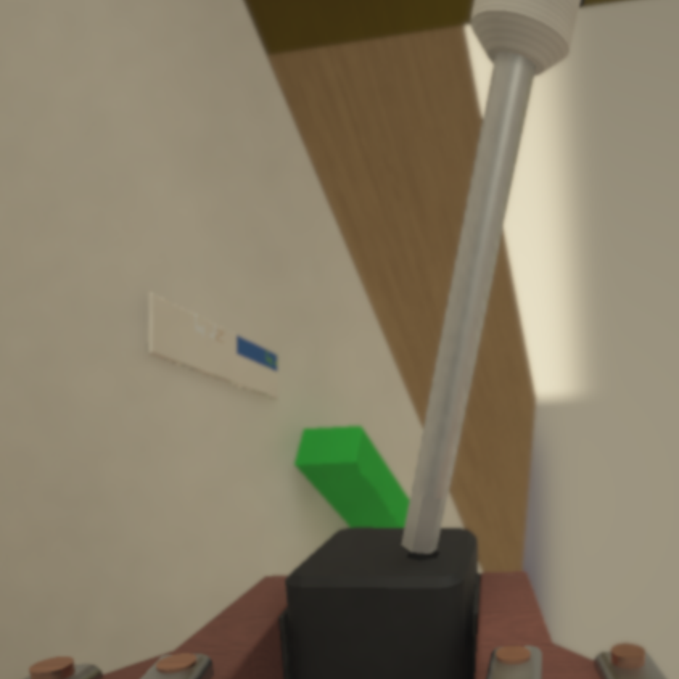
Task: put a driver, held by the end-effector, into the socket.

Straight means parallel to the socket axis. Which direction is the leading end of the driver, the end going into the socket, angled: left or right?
left
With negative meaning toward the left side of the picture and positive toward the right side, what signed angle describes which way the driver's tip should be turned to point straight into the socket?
+13°
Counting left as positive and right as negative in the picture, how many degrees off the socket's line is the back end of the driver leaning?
-13°
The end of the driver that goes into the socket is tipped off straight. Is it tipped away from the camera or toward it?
away
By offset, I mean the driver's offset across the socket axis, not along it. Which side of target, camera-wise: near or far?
Near.
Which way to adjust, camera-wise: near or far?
Far.
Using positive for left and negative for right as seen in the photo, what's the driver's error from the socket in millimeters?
+1 mm
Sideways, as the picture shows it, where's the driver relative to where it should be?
Too far left
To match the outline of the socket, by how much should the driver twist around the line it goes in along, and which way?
Anticlockwise, 13°.
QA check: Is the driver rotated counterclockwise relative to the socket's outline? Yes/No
No
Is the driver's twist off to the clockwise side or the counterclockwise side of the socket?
clockwise
